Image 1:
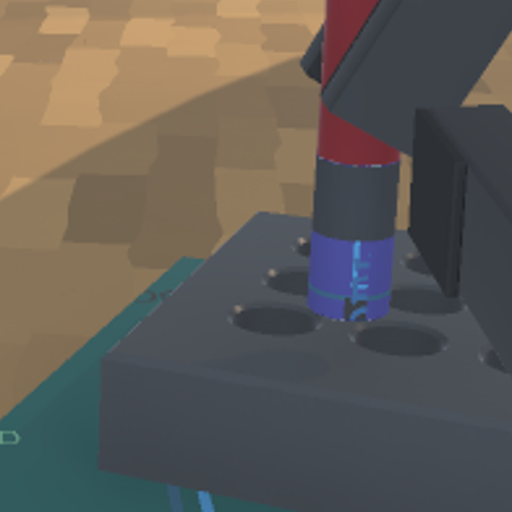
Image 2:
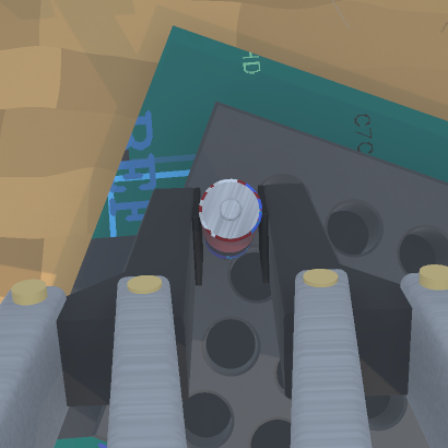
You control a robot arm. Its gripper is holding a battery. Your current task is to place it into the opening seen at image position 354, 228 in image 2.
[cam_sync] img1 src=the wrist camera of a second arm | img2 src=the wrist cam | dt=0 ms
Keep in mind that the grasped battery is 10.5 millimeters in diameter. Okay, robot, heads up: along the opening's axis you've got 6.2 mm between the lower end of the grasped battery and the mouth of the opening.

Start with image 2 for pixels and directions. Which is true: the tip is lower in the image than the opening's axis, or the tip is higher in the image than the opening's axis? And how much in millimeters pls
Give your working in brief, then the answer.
Tip at [228, 235], opening at [354, 228]
Gap along the axis ≈ 6.2 mm
Pushed straight in, it lands at [228, 238]
Its miss has a component of 10.3 px toward the bottom of the picture
Scale that way ≈ 4.43 px/mm
Offset = 10.3 / 4.43 = 2.3 mm
So: 2.3 mm lower
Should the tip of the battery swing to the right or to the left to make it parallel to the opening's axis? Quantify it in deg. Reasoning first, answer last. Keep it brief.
Tip at [228, 235]
30 mm back along its center line: [229, 219]
If it were straight, that would be at [228, 220]
The difference has a component of 1.2 px to the right
At about 5.52 px/mm, that's 1.2 / 5.52 = 0.2 mm
Its tail end leans asin(0.2 / 30) = 0° that way
So: 0°
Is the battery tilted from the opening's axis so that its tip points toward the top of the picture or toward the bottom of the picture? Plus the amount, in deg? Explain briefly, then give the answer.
Tip at [228, 235]
30 mm back along its center line: [229, 219]
If it were straight, that would be at [228, 220]
The difference has a component of 0.2 px toward the top of the picture
At about 5.48 px/mm, that's 0.2 / 5.48 = 0.0 mm
Its tail end leans asin(0.0 / 30) = 0° that way
So: 0°
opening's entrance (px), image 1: [306, 281]
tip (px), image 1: [347, 309]
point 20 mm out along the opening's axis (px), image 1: [314, 150]
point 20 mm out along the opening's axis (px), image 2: [369, 217]
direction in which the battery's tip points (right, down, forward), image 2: [0.00, 0.12, 0.99]
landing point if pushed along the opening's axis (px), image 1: [344, 353]
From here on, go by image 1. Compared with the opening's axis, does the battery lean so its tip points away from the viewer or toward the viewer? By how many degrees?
0°
